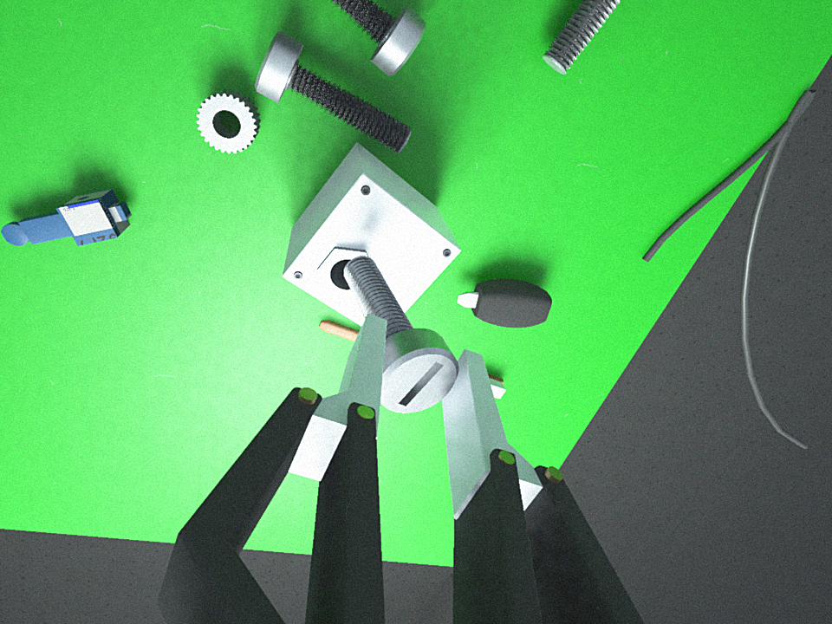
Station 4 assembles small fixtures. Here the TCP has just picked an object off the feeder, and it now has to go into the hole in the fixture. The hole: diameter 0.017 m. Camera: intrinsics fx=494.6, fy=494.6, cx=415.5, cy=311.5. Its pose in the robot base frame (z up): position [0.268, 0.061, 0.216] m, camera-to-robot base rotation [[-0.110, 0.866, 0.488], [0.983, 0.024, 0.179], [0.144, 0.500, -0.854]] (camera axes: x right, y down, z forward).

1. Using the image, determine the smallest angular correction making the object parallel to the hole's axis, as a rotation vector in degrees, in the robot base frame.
[13, -6, 0]
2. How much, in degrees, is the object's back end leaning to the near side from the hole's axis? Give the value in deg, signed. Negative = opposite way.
-7
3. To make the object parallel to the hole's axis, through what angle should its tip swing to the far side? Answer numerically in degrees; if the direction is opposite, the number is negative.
7
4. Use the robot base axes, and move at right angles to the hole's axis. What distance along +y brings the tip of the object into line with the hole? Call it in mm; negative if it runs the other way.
-5.3
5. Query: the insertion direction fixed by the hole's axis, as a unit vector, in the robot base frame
[0.00, 0.00, -1.00]
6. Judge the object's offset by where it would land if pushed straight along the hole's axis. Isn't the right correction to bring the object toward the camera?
No
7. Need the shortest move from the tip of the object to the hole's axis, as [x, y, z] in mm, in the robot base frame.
[8.3, -5.3, 0.0]
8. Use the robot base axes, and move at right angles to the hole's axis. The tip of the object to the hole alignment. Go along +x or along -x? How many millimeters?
+x, 8.3 mm
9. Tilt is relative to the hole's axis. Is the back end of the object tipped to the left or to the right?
right
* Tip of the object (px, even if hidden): [360, 269]
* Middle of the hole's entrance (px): [347, 274]
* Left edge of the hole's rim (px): [329, 276]
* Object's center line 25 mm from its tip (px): [375, 299]
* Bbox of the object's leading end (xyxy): [344, 256, 375, 282]
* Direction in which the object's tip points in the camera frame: [-0.35, -0.57, 0.74]
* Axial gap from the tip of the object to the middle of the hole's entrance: 11.4 mm
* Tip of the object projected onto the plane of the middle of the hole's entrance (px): [359, 259]
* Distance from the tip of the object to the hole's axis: 9.9 mm
